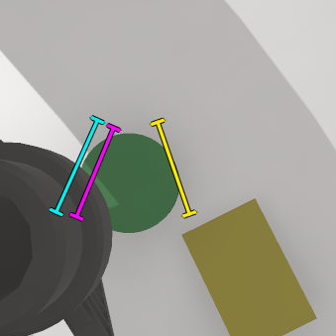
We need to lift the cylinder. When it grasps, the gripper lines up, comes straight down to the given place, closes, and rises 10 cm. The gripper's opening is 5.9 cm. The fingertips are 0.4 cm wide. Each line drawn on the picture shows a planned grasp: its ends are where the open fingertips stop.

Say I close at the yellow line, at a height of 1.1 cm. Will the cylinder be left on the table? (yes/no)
yes
